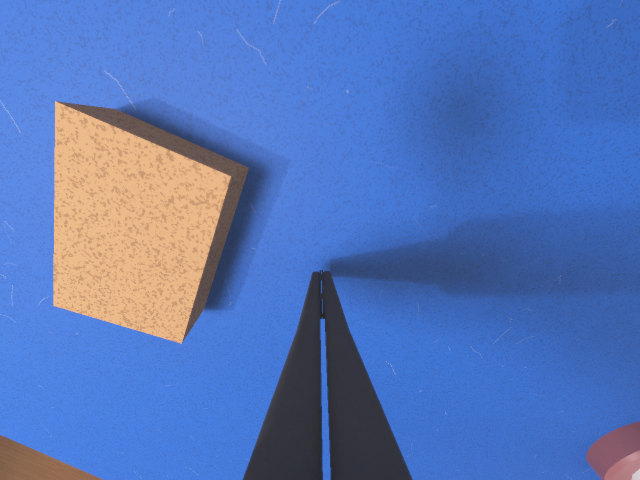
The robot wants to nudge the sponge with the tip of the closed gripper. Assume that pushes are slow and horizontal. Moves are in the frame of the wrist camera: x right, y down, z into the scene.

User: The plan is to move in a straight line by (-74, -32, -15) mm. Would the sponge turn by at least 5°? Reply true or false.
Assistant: true

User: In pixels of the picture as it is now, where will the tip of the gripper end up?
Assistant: (181, 223)

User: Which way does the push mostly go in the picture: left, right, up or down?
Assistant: left

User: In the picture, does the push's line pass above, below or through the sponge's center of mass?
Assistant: Above it
